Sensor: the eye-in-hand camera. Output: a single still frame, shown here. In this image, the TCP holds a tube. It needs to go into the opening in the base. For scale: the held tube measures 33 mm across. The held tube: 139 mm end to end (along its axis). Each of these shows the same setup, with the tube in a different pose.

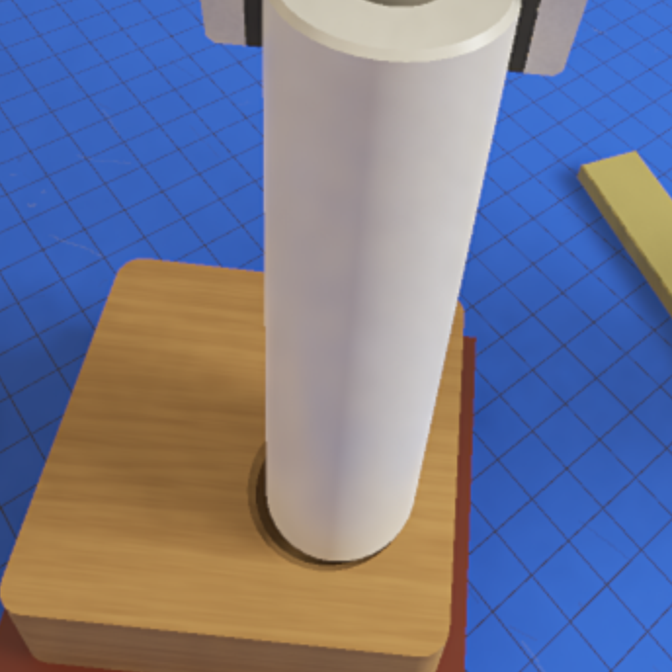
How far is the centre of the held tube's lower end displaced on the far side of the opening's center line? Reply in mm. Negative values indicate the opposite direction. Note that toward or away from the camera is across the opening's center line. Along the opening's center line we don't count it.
-0.2
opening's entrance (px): (331, 483)
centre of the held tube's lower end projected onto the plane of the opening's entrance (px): (341, 485)
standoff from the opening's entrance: 0.7 mm

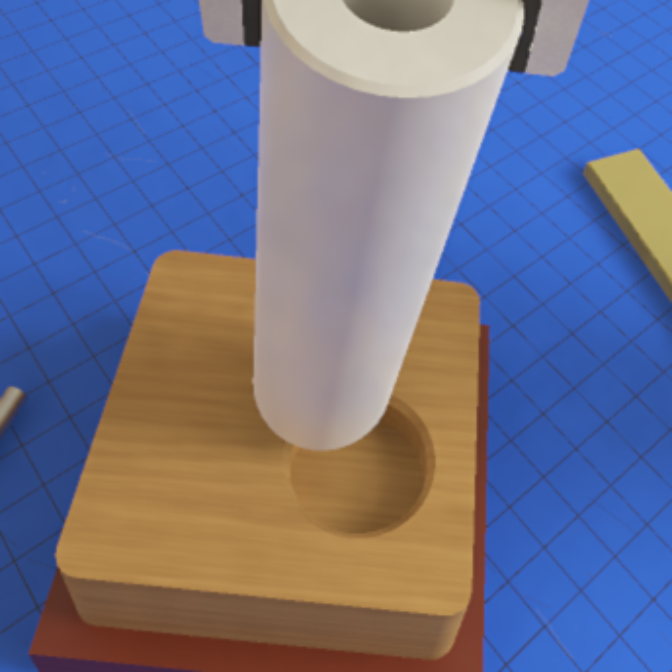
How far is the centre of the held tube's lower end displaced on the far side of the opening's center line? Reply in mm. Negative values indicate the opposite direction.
13.2
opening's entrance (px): (359, 458)
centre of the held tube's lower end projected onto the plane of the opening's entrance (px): (321, 405)
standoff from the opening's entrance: 12.4 mm

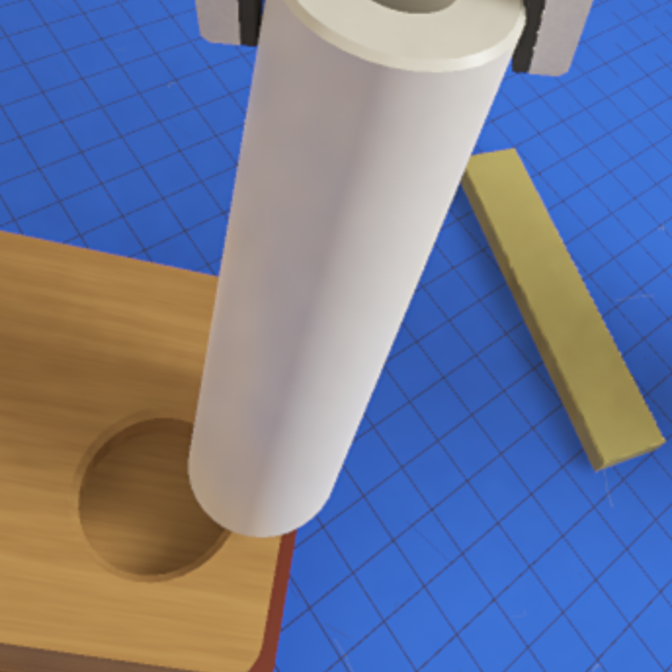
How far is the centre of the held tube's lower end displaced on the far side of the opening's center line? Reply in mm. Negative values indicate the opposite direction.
10.0
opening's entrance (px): (159, 490)
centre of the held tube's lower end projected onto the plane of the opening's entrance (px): (260, 469)
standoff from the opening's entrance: 5.8 mm

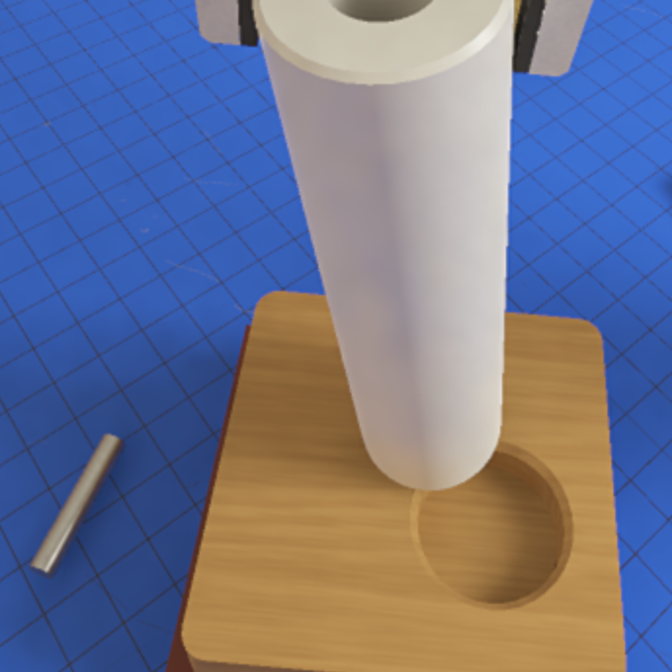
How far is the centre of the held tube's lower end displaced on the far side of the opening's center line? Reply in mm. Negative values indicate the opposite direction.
17.4
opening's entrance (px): (491, 519)
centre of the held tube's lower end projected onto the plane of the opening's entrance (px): (429, 427)
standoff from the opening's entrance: 4.8 mm

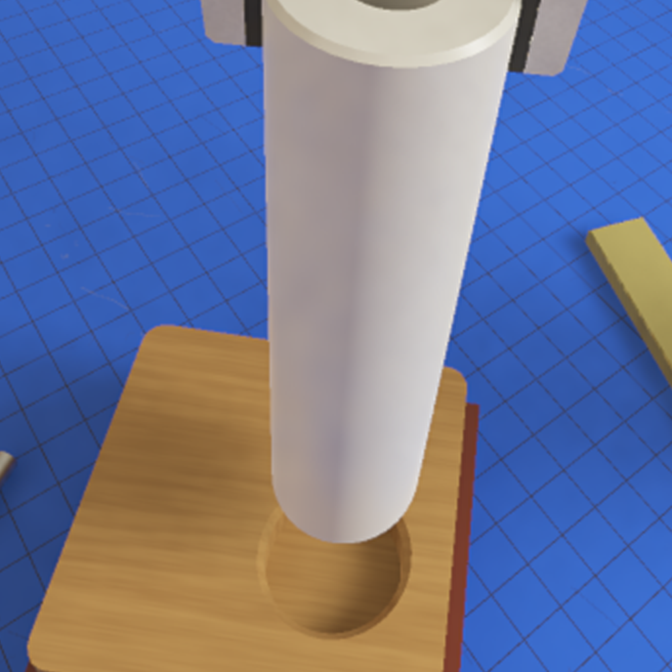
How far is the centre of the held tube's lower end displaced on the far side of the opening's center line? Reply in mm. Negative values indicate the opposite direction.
8.6
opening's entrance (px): (335, 553)
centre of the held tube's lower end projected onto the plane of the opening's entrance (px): (340, 517)
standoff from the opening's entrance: 27.5 mm

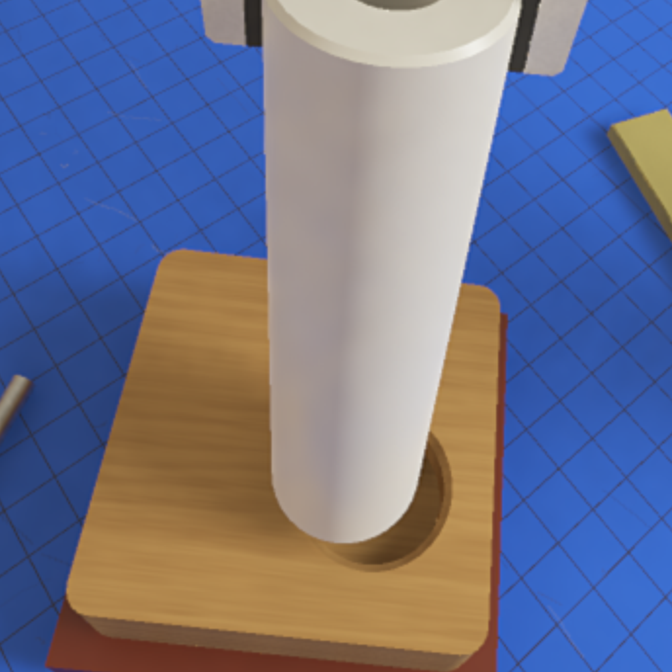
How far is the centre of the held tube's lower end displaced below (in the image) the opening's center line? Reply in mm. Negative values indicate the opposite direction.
-1.2
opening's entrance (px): (374, 484)
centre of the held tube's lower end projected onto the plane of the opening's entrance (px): (344, 478)
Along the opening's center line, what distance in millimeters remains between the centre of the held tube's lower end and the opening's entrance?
Unclear when looking along the axis: about 0 to 13 mm. A look from the side would help.

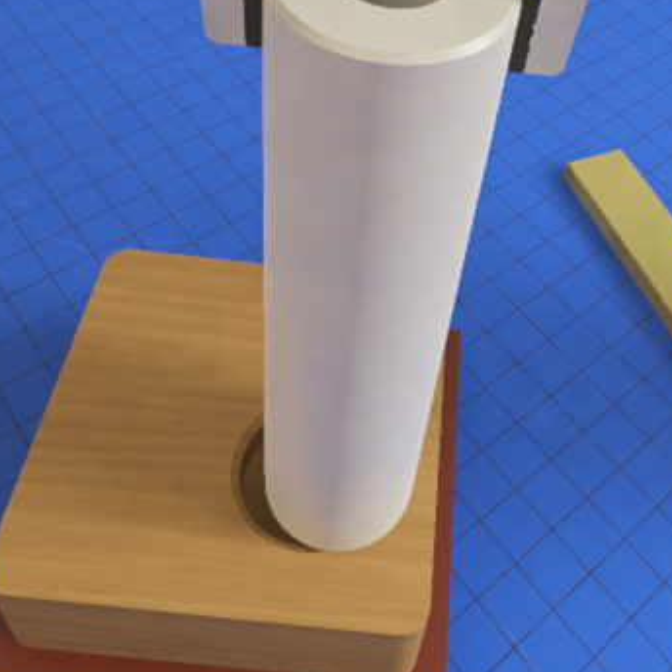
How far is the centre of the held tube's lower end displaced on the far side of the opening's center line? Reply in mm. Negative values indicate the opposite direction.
-1.6
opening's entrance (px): (314, 467)
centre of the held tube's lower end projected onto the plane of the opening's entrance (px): (339, 475)
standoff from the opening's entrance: 0.3 mm

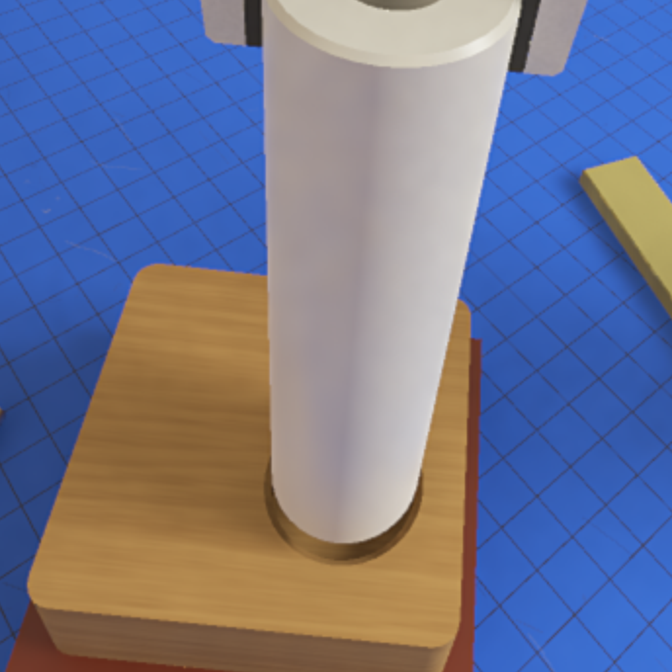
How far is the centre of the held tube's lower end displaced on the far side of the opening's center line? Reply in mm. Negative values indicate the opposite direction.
0.0
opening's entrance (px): (344, 481)
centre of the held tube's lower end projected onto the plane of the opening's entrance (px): (344, 481)
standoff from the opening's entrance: 7.5 mm
